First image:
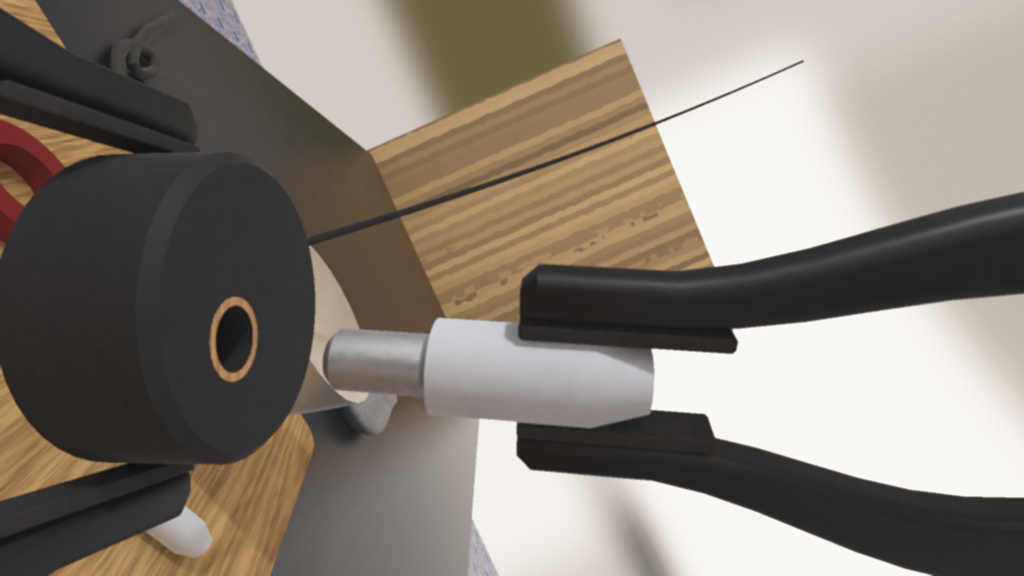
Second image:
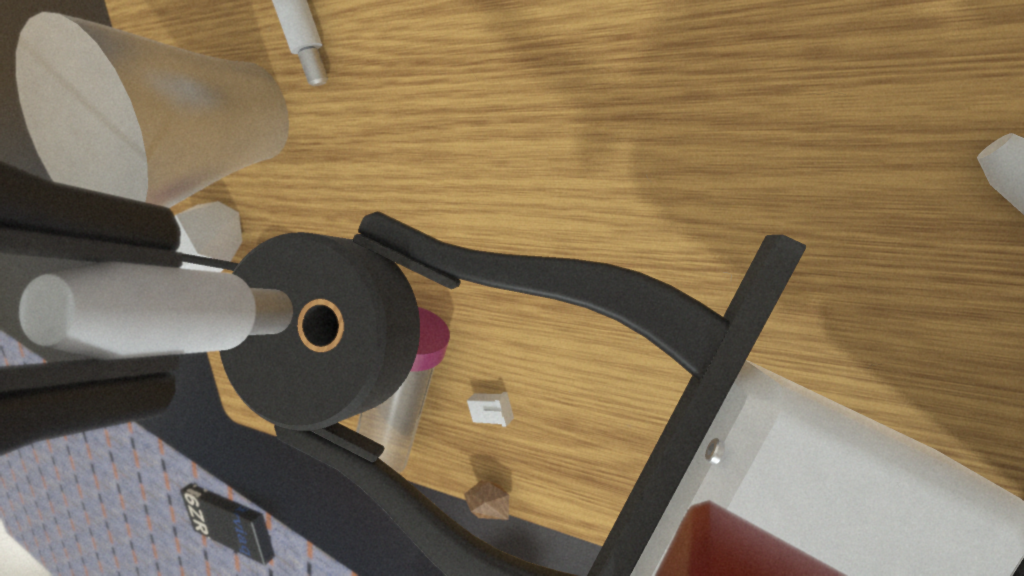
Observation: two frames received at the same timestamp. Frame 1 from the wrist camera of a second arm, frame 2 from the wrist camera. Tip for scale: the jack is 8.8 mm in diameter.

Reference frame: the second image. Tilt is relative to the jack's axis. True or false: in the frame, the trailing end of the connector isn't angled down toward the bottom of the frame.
True
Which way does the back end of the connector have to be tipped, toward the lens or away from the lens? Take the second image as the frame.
Away from the lens
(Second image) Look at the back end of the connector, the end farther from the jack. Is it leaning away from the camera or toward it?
Toward it
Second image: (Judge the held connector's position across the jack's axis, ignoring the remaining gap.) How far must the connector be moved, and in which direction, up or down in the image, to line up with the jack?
3.4 mm down
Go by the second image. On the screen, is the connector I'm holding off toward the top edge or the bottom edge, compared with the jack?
top
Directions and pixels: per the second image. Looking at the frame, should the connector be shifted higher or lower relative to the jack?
Lower
